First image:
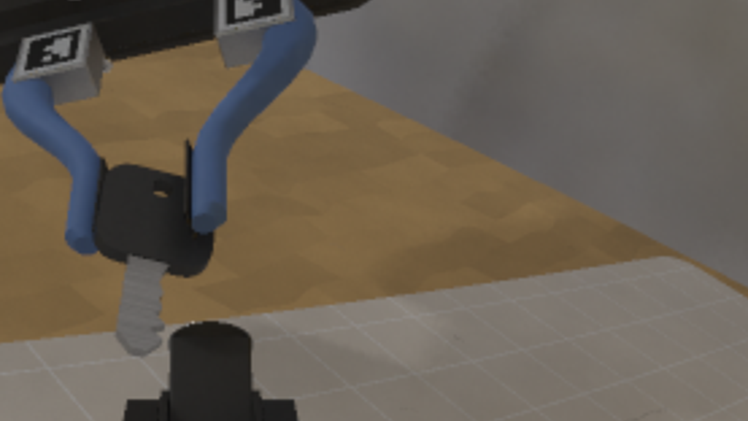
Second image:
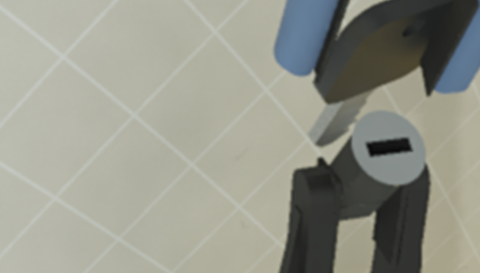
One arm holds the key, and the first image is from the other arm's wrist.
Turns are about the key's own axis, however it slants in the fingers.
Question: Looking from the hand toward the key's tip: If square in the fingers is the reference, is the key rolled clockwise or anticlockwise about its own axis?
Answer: Anticlockwise
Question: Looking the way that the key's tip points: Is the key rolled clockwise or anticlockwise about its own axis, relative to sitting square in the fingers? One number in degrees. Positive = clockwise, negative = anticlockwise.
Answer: -30
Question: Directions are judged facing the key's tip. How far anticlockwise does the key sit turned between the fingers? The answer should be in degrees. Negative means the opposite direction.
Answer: -30
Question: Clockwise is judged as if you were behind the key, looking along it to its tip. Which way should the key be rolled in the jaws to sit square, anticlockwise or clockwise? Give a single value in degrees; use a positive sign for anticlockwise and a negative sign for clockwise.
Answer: -30
